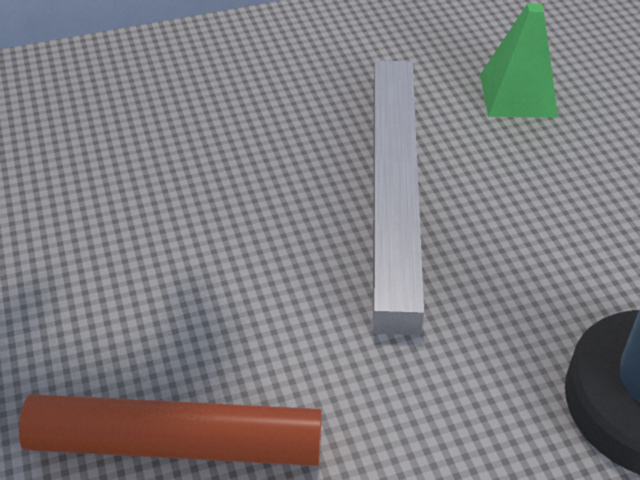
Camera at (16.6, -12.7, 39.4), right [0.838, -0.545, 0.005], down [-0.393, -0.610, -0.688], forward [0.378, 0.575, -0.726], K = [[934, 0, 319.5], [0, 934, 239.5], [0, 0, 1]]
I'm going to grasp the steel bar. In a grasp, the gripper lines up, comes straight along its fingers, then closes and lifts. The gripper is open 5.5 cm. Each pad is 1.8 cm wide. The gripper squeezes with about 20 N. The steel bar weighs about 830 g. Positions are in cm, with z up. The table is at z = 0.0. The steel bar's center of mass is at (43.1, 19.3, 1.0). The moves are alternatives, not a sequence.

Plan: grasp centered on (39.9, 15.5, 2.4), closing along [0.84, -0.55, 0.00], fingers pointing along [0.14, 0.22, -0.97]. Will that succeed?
No

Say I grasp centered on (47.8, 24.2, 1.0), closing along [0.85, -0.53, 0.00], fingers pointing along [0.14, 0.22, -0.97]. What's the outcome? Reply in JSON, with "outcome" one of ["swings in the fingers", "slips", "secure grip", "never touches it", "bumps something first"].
{"outcome": "swings in the fingers"}

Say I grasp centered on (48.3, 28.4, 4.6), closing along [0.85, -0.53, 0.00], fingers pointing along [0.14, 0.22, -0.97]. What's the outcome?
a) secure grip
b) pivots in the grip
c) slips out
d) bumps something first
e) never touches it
e

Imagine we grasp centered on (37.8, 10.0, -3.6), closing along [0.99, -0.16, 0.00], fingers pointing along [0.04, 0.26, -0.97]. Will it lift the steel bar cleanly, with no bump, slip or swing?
No

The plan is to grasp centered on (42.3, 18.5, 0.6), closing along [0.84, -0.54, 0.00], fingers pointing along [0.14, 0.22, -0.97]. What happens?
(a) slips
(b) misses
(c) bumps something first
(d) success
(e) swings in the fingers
d
